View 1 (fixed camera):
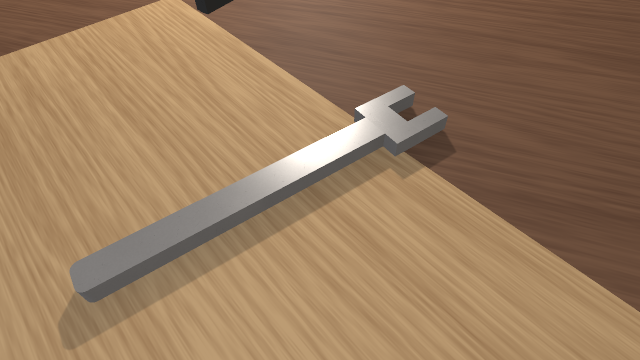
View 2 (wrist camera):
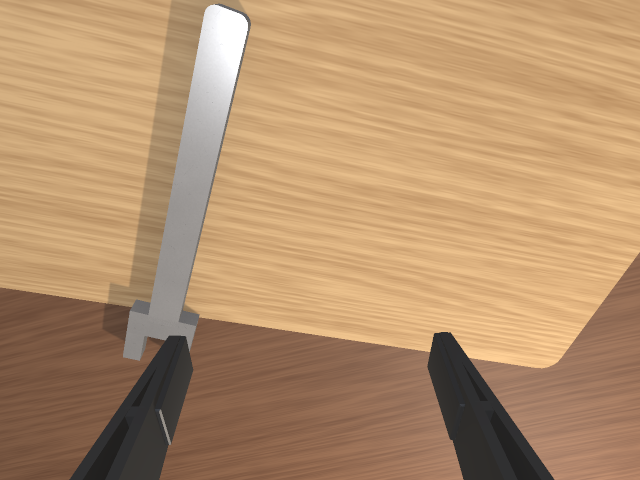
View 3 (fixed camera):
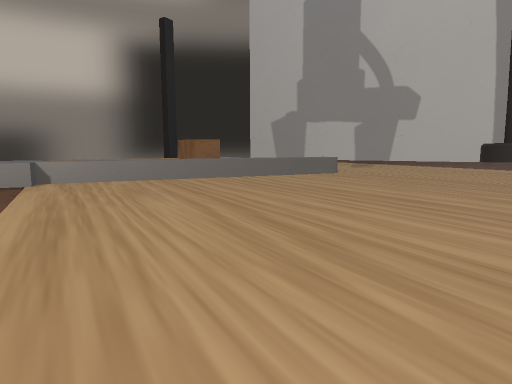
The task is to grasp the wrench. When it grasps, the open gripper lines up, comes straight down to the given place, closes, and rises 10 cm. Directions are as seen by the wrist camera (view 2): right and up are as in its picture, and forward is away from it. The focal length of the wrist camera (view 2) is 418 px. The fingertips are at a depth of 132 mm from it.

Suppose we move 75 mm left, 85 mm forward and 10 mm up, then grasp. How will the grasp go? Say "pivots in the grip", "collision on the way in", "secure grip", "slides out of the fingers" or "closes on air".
secure grip

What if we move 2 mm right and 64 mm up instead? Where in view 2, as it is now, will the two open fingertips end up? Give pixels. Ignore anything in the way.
(196, 150) and (436, 149)

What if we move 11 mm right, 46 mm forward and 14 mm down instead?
(248, 355) and (426, 353)

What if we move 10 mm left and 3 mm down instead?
(157, 363) and (398, 360)

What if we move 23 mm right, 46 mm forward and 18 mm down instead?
(277, 365) and (455, 362)
